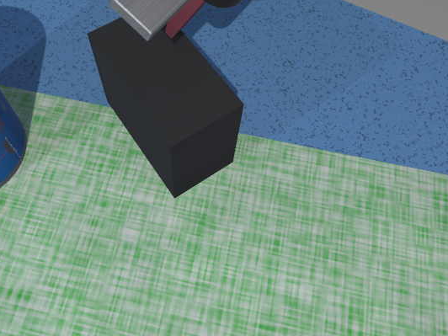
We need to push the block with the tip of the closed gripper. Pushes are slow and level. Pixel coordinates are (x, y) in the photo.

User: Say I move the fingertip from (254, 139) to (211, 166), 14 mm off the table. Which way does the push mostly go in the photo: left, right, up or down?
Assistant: left

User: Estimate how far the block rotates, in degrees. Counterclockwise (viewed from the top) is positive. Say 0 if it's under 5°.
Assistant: -20
